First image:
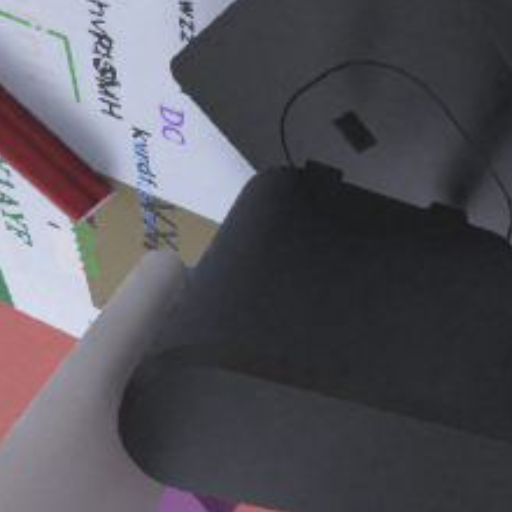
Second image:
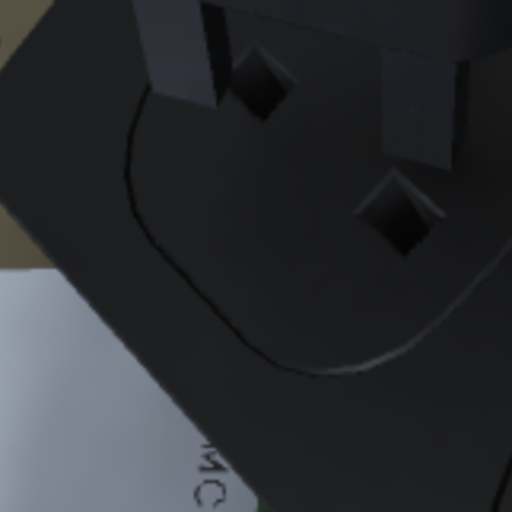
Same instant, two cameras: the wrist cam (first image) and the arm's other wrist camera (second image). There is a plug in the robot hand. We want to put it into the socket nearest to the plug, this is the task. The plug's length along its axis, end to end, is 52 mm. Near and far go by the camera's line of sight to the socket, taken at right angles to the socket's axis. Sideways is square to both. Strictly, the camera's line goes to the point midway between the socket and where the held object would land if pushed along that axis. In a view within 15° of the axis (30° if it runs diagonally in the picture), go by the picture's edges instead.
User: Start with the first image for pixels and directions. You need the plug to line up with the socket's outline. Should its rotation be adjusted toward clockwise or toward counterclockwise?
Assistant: It should be adjusted toward clockwise.
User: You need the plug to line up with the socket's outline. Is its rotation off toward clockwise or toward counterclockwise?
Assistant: It's off toward counterclockwise.
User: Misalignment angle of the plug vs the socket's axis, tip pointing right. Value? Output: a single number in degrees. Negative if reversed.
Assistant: -13
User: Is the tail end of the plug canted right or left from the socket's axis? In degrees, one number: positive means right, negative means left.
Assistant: 13
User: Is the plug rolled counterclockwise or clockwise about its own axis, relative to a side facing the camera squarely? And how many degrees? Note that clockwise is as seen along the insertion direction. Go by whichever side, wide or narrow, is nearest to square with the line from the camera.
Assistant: Clockwise, 16°
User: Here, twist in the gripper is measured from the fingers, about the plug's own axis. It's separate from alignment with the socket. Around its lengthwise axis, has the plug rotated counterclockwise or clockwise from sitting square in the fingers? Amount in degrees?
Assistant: Clockwise, 23°
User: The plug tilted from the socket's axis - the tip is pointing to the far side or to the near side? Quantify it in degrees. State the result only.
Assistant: Far side, 20°
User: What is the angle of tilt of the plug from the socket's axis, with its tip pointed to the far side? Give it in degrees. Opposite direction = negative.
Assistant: 20
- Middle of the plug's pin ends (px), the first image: (385, 194)
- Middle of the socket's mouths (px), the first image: (393, 180)
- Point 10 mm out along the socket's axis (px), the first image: (370, 215)
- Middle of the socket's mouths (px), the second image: (325, 145)
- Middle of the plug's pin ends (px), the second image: (307, 118)
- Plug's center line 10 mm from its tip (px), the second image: (298, 16)
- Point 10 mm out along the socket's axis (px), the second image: (277, 77)
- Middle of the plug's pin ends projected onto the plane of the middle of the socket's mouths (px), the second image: (326, 145)
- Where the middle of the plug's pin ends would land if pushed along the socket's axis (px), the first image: (394, 180)
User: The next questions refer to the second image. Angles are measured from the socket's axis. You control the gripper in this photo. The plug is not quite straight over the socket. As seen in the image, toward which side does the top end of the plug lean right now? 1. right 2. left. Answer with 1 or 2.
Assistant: 1
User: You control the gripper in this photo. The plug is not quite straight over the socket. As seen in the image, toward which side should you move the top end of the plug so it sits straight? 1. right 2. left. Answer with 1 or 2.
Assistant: 2
